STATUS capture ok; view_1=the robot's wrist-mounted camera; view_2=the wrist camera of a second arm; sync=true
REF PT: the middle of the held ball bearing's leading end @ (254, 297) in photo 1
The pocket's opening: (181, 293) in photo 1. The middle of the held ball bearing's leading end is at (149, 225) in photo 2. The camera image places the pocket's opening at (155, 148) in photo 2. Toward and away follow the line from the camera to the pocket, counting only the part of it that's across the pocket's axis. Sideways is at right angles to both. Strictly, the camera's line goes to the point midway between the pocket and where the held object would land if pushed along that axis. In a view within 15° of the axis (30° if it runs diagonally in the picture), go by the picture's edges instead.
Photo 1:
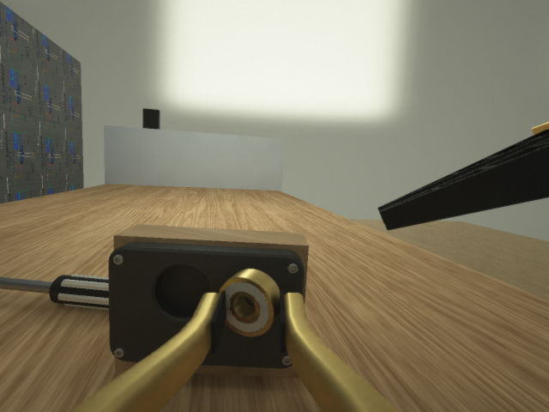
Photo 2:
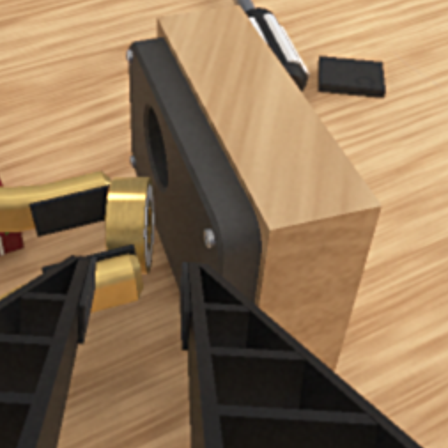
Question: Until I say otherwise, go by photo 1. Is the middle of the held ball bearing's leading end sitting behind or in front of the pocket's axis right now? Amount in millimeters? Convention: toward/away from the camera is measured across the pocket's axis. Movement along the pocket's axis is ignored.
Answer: in front, 16.0 mm
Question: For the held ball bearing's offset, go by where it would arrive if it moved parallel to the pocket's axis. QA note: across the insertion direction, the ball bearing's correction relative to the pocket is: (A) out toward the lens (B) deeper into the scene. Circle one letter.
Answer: B
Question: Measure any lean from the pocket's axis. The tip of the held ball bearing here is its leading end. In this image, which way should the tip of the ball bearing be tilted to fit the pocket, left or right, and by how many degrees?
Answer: Left, 17.5 degrees
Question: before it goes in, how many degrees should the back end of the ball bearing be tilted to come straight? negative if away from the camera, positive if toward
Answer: +10.6°
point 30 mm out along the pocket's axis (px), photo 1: (155, 328)
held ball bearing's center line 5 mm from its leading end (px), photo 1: (249, 302)
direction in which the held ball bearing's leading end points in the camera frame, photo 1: [0.34, -0.16, 0.93]
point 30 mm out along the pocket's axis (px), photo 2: (53, 167)
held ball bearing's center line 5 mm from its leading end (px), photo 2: (129, 225)
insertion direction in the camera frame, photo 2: [0.96, -0.17, 0.21]
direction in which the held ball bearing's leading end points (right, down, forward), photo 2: [1.00, 0.00, -0.09]
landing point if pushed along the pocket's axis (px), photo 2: (189, 217)
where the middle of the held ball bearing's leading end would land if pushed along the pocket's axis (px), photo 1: (255, 286)
